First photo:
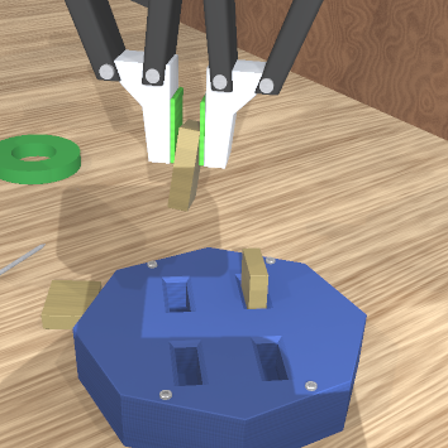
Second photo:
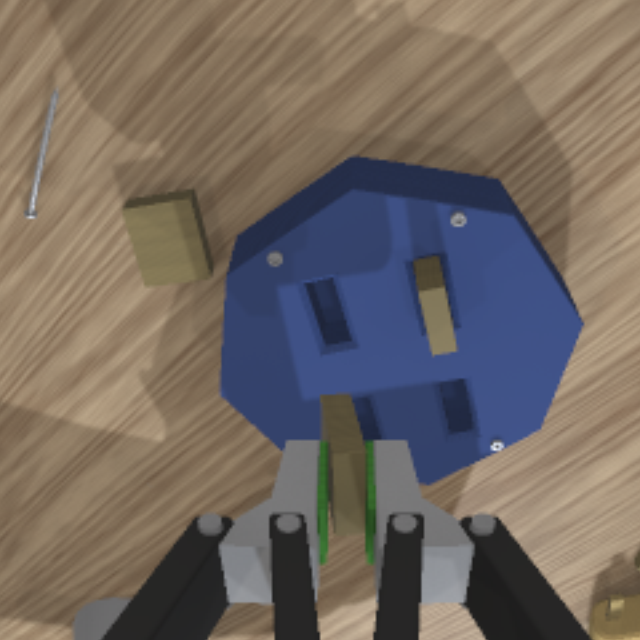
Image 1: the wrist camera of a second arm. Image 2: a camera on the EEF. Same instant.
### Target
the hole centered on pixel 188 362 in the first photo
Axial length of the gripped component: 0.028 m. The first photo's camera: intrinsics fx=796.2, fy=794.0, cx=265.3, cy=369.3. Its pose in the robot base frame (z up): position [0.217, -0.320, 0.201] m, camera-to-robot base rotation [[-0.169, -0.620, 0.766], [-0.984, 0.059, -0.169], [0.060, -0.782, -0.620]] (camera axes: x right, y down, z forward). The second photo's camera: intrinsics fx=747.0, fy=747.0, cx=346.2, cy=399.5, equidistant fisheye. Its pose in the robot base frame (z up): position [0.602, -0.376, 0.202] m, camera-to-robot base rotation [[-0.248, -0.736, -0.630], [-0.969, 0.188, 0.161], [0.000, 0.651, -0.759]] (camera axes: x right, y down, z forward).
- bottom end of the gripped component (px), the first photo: (181, 202)
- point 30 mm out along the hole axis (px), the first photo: (188, 291)
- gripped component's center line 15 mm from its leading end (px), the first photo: (188, 161)
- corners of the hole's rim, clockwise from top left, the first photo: (174, 343), (196, 342), (202, 381), (179, 382)
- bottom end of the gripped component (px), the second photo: (336, 432)
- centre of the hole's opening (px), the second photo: (364, 428)
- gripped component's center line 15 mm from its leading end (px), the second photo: (343, 464)
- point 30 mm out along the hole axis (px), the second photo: (366, 497)
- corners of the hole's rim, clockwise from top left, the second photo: (343, 404), (369, 400), (384, 450), (360, 454)
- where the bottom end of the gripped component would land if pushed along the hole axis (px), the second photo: (337, 331)
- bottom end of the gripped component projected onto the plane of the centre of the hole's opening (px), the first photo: (182, 301)
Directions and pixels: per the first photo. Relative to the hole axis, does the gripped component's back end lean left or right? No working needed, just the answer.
right
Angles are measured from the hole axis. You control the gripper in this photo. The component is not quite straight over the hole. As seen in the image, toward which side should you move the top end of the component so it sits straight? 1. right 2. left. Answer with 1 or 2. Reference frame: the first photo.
2
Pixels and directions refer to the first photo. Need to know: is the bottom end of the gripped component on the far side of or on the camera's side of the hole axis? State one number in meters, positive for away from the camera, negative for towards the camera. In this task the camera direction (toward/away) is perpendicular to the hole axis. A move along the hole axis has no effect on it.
0.0390
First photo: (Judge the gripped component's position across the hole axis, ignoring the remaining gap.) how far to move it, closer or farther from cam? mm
closer, 39.0 mm
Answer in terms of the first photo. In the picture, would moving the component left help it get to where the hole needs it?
No
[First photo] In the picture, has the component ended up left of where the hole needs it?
Yes
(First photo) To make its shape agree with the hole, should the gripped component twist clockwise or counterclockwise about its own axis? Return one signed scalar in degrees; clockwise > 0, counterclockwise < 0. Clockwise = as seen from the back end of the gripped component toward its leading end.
-14
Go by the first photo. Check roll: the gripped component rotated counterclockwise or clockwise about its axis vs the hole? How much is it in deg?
14° clockwise
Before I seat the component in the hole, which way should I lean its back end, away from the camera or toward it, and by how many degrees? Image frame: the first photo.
Toward the camera, by 12 degrees.
